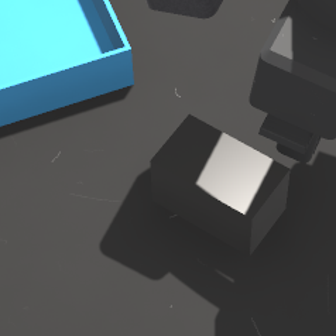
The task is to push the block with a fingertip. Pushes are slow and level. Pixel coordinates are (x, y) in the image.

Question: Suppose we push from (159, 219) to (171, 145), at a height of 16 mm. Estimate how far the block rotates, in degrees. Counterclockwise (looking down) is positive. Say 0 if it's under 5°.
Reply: -45

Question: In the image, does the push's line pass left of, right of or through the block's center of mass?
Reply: Left of it

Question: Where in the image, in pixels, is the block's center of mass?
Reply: (219, 185)

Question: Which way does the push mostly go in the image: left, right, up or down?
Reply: up
